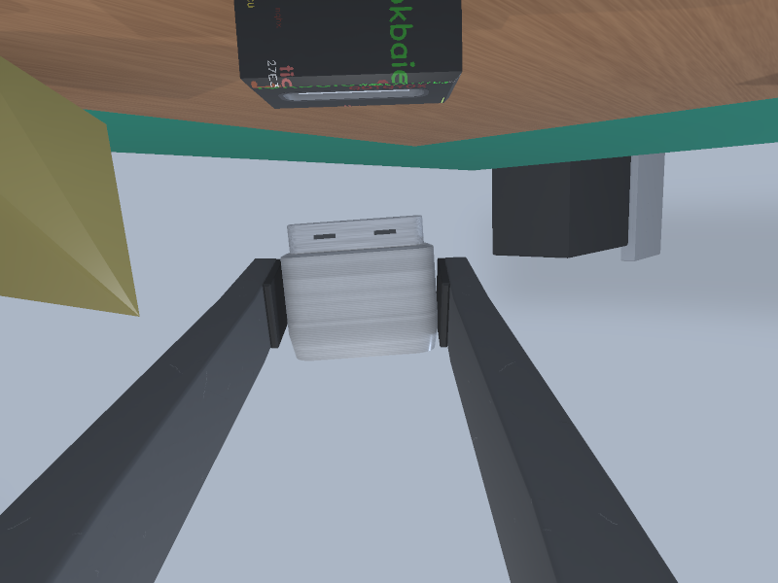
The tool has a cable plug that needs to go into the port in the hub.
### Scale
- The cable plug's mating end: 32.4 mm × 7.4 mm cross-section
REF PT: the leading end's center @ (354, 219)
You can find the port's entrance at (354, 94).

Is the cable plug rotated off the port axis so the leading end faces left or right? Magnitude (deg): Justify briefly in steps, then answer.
Leading end at (354, 219)
30 mm back along its center line: (365, 340)
If it were straight, that would be at (360, 340)
The difference has a component of 4.4 px right
At about 4.0 px/mm, that's 4.4 / 4.0 = 1.1 mm
Its tail end leans asin(1.1 / 30) = 2° that way, so its leading end points left
Answer: 2° left
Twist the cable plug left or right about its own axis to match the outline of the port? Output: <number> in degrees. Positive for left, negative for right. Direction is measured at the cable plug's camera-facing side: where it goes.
-1
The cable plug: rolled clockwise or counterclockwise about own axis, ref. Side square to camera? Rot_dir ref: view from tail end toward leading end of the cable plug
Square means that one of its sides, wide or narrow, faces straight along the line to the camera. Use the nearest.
Counterclockwise
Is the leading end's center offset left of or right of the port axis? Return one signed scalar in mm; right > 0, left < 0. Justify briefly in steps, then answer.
Leading end at (354, 219), port at (354, 94)
Gap along the axis ≈ 28.9 mm
Pushed straight in, it lands at (348, 94)
Its miss has a component of 5.6 px left
Scale that way ≈ 4.3 px/mm
Offset = 5.6 / 4.3 = 1.3 mm
Answer: -1.3
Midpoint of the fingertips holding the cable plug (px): (361, 288)
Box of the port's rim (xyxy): [284, 89, 423, 100]
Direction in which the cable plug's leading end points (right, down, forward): [-0.07, -0.98, -0.16]
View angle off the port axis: 78°
